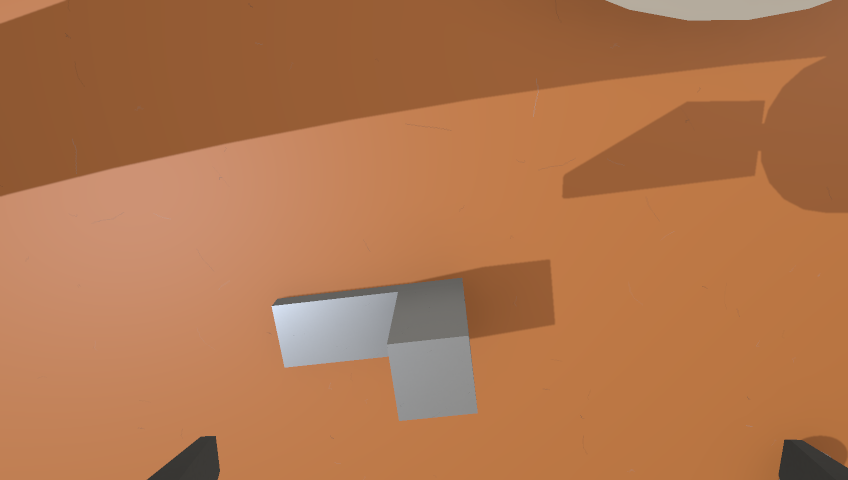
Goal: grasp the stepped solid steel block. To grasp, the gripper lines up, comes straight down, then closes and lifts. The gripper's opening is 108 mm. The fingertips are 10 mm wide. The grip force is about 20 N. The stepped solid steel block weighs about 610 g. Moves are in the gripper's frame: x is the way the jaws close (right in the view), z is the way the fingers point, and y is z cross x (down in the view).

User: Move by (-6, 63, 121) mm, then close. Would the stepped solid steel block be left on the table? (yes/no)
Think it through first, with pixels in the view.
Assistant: Open fingertips: (325, 407) and (579, 408)
Their height above the table: 38 mm
Way in: clear.
Between the pads: nothing. They close 6 mm to the side of it.
Answer: yes

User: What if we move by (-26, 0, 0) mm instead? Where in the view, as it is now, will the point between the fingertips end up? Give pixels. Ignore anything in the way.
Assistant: (362, 454)

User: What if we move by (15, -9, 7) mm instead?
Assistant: (566, 392)

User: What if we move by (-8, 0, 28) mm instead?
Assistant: (453, 383)

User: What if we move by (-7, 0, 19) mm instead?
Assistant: (455, 402)
